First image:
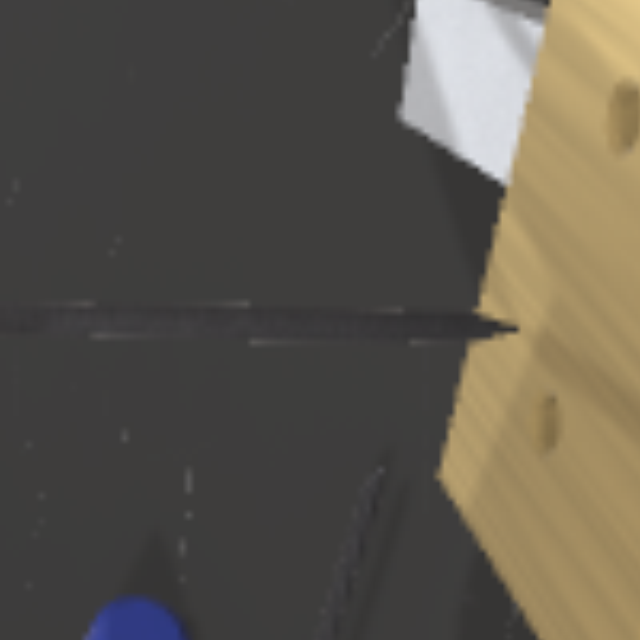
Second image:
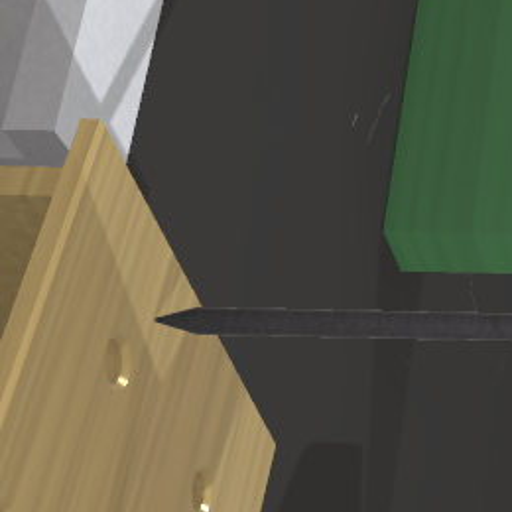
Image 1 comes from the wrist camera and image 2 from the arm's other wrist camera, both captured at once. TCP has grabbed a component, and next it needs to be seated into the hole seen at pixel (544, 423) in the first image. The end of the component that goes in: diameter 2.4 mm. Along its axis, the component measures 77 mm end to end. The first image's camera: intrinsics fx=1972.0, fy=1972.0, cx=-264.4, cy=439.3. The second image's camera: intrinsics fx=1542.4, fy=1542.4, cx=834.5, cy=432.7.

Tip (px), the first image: [517, 328]
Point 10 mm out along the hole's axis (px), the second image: [243, 363]
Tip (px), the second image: [155, 319]
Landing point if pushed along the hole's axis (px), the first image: [519, 328]
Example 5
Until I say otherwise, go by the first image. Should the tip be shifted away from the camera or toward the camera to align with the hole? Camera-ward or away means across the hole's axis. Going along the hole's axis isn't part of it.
Toward
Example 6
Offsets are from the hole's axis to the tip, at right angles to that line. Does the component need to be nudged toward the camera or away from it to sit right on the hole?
Toward it
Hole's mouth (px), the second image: [118, 361]
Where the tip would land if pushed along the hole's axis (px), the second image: [153, 319]
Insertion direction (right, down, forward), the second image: [-1.00, -0.02, -0.02]
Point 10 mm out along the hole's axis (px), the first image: [392, 420]
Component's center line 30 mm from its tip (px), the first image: [75, 319]
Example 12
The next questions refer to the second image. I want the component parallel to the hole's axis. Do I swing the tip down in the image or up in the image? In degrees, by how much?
0 deg
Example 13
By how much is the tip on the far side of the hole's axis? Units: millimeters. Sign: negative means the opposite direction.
6.8
